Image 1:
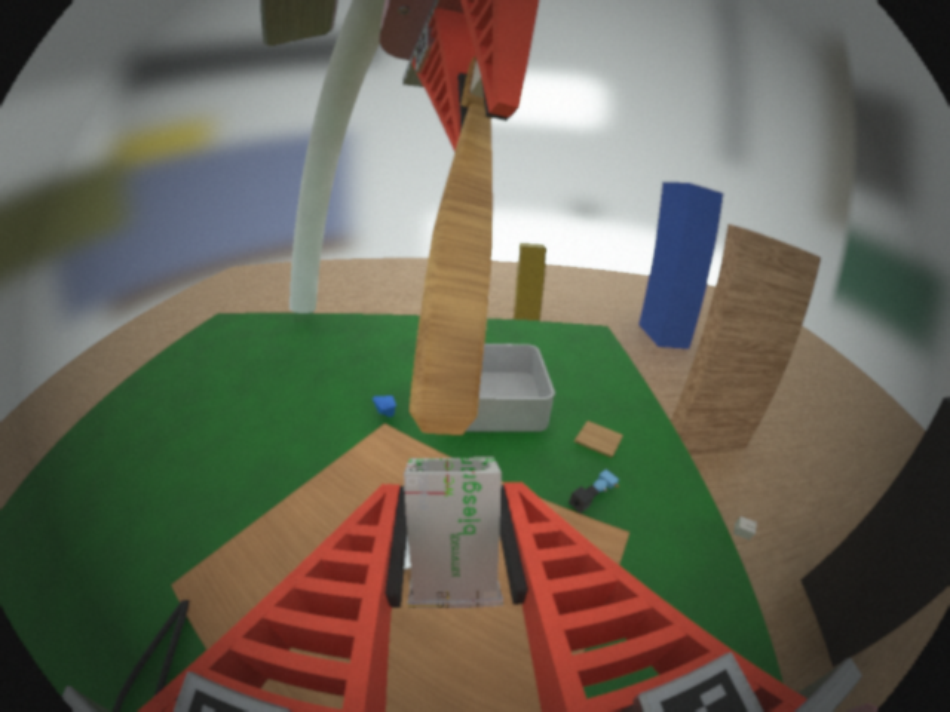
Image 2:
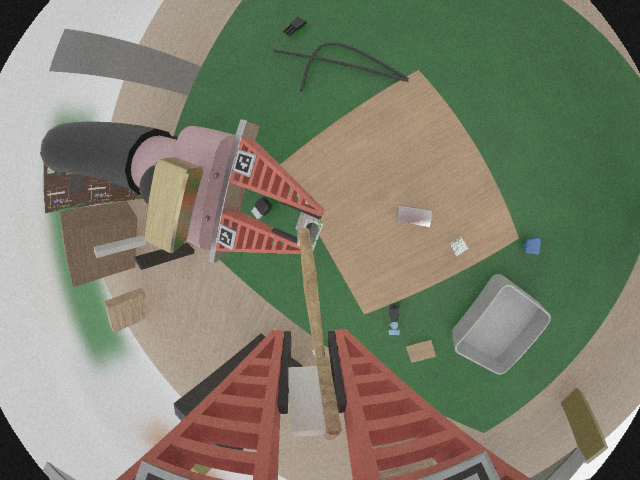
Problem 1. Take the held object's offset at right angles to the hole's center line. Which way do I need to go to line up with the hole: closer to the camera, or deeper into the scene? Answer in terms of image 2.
Deeper into the scene.
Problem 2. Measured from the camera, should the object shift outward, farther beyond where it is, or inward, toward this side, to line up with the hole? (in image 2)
Outward
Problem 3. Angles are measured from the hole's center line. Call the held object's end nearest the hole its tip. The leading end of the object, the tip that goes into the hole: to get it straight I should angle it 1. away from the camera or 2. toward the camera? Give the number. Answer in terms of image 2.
1
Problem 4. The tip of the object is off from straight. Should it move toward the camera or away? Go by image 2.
away
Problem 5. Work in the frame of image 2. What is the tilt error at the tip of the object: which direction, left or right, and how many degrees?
Left, 1.7°
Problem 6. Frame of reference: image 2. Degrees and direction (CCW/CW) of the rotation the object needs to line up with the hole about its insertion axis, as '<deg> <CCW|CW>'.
18.2 CW
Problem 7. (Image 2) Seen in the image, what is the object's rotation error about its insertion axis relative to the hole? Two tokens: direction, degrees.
anticlockwise 18.2
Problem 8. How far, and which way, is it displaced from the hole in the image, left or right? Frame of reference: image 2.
3.9 mm left
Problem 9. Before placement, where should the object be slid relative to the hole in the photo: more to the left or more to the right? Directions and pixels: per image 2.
It should be slid more to the right.
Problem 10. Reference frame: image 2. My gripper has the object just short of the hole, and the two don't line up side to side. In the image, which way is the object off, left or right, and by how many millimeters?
Left, 3.9 mm
